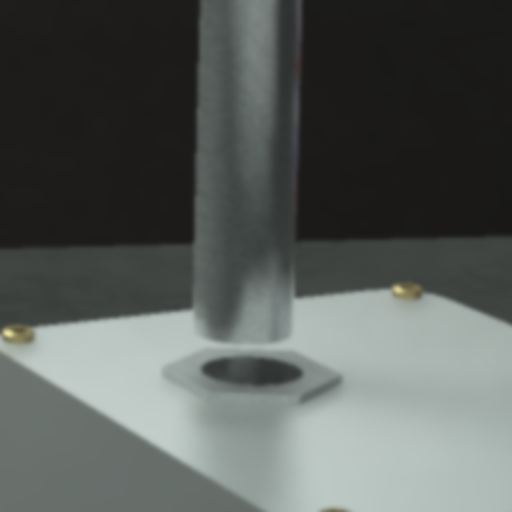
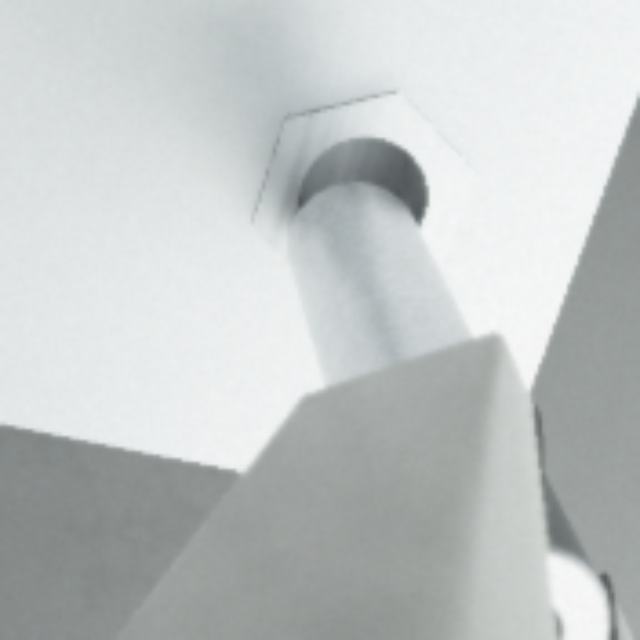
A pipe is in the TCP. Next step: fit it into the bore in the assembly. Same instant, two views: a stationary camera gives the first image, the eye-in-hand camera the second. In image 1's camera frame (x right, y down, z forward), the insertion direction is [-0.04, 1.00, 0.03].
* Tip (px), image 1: (242, 331)
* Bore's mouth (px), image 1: (252, 370)
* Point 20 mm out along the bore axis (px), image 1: (256, 241)
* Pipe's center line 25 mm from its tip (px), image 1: (246, 171)
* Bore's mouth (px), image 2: (364, 199)
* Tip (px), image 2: (353, 244)
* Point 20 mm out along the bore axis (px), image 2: (389, 256)
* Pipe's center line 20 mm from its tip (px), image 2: (378, 309)
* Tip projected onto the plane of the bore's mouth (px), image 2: (347, 230)
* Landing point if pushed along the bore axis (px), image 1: (241, 362)

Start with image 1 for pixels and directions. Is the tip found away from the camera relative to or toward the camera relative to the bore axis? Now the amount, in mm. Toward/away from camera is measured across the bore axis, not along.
Away, 4.1 mm

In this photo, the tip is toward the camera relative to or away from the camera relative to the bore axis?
Away

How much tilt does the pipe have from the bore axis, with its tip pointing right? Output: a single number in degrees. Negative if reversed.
0.6

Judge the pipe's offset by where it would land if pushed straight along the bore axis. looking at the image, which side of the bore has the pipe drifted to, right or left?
left

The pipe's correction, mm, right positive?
1.7 mm
